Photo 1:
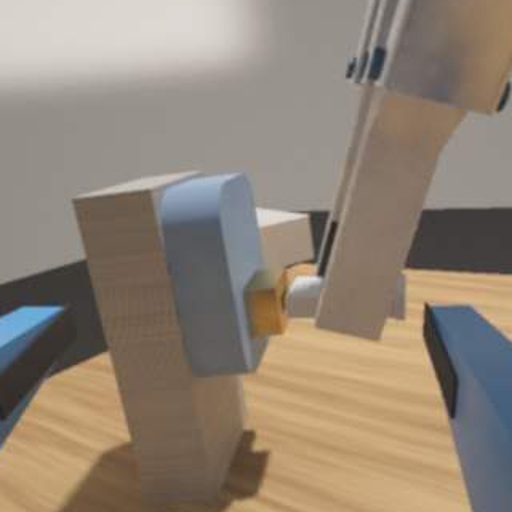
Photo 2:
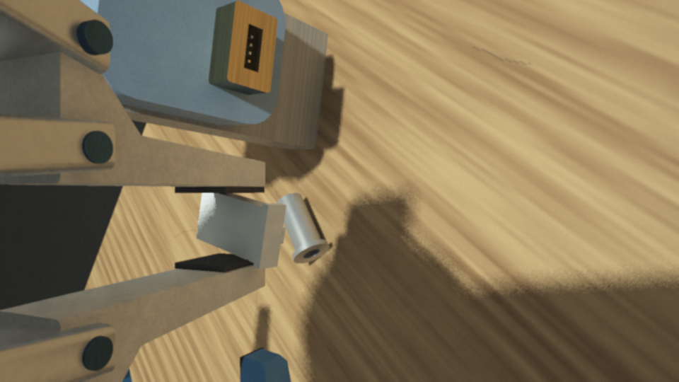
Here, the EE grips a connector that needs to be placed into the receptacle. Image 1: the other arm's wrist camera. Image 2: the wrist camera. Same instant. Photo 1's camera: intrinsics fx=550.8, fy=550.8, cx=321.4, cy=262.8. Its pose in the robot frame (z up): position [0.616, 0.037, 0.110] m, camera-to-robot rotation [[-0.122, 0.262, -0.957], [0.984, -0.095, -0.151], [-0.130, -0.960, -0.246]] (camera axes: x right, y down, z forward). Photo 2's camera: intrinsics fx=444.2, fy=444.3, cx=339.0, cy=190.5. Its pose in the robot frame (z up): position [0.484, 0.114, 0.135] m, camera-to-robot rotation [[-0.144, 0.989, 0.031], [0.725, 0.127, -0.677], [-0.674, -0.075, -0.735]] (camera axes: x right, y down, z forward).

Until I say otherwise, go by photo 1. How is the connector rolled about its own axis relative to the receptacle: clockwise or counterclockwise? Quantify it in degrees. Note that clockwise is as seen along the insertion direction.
counterclockwise, 2 degrees
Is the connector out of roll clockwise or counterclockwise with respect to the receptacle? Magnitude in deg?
counterclockwise, 2 degrees
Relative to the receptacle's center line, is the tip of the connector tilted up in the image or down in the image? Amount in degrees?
up, 5 degrees
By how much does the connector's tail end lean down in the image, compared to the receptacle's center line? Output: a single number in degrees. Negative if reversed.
5
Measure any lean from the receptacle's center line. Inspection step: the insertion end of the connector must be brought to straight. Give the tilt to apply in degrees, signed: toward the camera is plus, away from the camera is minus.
4°
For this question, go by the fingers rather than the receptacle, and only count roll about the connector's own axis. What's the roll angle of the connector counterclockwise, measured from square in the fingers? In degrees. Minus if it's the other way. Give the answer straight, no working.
-2
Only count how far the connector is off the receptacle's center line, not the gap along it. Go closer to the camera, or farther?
Farther.
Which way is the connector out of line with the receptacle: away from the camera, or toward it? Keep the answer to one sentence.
It is out of line toward the camera.
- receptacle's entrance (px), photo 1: [284, 299]
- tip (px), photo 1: [291, 296]
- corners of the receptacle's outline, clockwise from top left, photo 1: [286, 285], [288, 300], [282, 314], [280, 297]
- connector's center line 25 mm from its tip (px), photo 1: [402, 296]
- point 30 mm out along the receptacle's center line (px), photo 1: [377, 289]
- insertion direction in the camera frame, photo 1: [-0.99, 0.11, 0.10]
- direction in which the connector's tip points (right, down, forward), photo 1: [-0.98, 0.02, 0.17]
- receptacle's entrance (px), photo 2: [253, 48]
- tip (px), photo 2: [207, 213]
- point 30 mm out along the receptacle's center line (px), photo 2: [322, 32]
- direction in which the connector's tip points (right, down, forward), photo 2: [-0.76, -0.17, 0.62]
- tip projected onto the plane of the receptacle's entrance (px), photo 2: [186, 208]
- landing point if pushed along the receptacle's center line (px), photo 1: [243, 301]
